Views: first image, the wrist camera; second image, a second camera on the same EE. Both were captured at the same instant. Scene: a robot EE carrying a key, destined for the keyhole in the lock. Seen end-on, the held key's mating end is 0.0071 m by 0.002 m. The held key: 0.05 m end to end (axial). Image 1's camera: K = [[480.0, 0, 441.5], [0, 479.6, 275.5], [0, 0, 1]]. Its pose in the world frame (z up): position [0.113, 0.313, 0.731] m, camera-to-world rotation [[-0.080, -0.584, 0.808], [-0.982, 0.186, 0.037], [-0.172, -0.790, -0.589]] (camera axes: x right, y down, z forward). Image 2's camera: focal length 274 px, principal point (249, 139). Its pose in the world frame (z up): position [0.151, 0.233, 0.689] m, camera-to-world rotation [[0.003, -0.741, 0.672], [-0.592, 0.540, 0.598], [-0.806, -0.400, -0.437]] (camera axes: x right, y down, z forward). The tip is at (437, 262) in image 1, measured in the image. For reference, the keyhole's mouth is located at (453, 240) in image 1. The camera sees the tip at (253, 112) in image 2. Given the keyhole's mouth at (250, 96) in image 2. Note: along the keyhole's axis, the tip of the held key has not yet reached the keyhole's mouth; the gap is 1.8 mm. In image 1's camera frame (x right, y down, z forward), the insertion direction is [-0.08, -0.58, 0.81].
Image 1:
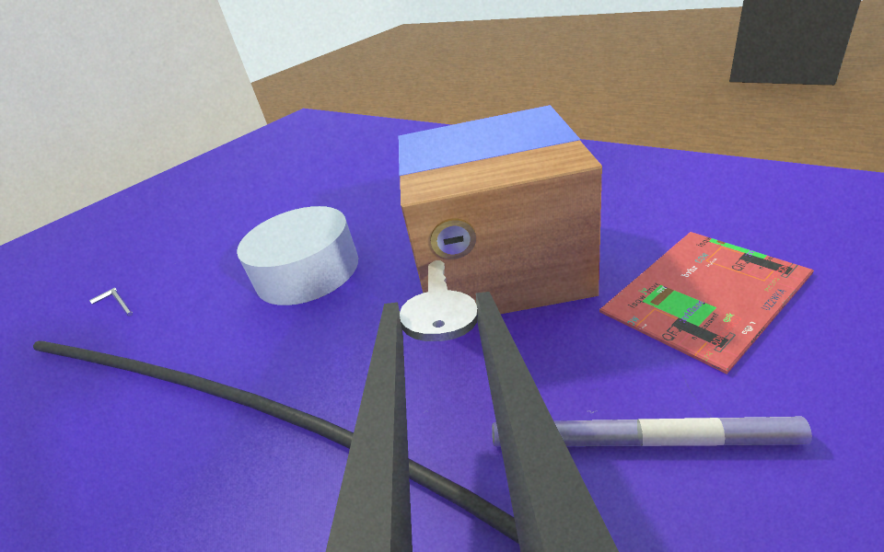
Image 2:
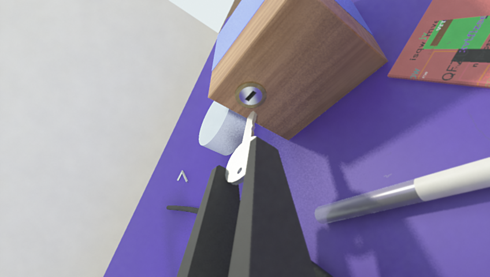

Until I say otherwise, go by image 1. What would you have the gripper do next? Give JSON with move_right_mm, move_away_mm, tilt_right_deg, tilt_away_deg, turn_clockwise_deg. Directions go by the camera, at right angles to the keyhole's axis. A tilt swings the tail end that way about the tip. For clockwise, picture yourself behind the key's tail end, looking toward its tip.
{"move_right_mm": 7.7, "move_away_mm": -8.1, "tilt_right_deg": 3, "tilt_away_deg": 7, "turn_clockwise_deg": -5}
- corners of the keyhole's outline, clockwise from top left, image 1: (443, 239), (462, 235), (463, 241), (444, 245)
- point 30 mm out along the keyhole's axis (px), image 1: (462, 286)
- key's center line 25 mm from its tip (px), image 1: (438, 295)
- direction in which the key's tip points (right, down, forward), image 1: [-0.02, -0.49, 0.87]
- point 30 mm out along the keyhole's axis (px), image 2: (250, 134)
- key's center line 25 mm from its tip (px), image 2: (247, 142)
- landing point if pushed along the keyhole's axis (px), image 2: (253, 110)
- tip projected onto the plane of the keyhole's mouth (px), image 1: (437, 260)
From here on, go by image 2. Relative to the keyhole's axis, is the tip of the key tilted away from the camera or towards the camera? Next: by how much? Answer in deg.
2.6 degrees away
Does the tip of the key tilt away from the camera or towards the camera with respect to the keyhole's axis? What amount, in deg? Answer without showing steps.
2.6 degrees away
